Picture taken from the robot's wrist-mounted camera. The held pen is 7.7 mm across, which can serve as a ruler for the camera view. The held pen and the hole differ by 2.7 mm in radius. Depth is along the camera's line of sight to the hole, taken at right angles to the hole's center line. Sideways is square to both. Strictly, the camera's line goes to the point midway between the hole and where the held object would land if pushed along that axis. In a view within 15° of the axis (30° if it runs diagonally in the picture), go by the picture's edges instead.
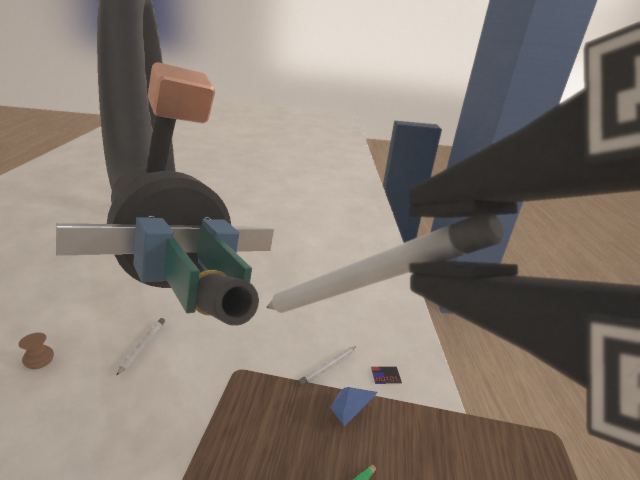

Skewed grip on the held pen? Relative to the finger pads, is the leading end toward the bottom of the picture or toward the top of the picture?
Down
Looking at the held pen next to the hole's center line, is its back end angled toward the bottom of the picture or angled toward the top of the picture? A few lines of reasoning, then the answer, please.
Leading end at [267, 307]
50 mm back along its center line: [355, 276]
If it were straight, that would be at [338, 332]
The difference has a component of 59.4 px toward the top of the picture
At about 3.45 px/mm, that's 59.4 / 3.45 = 17.2 mm
Its back end leans asin(17.2 / 50) = 20° that way, so its leading end points toward the bottom of the picture
=> Up
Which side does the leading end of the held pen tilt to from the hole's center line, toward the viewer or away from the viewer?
Toward
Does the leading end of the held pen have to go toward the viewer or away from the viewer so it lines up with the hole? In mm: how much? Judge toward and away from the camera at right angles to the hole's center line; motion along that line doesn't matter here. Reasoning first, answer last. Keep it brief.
Leading end at [267, 307], hole at [237, 302]
Gap along the axis ≈ 18.3 mm
Pushed straight in, it lands at [250, 301]
Its miss has a component of 11.4 px away from the viewer
Scale that way ≈ 2.19 px/mm
Offset = 11.4 / 2.19 = 5.2 mm
=> Toward, 5.2 mm
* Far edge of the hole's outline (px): [250, 307]
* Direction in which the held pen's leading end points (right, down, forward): [-0.62, 0.31, 0.72]
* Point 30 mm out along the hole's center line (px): [265, 313]
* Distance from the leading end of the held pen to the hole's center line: 5.7 mm
